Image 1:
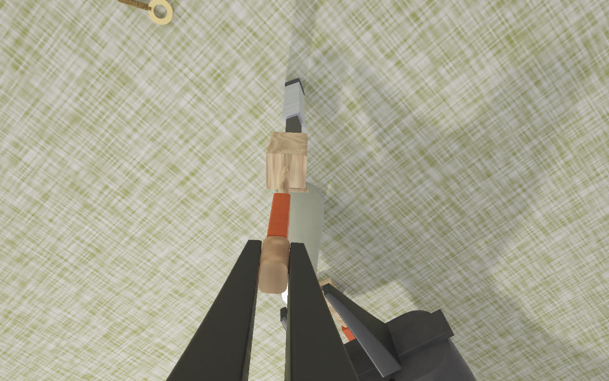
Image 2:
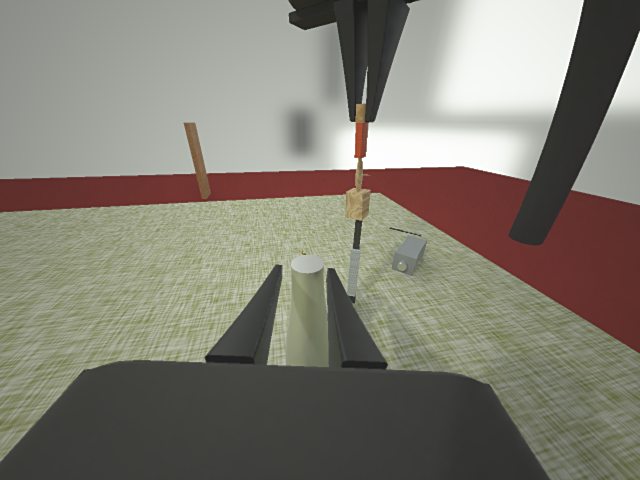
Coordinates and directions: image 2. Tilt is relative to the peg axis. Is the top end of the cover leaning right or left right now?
Left
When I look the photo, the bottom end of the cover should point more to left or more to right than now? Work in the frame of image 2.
left
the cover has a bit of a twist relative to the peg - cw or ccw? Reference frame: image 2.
cw
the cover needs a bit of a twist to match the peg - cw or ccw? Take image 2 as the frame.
ccw
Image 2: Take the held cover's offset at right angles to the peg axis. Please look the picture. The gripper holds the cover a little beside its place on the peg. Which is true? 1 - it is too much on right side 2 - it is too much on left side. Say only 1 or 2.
2
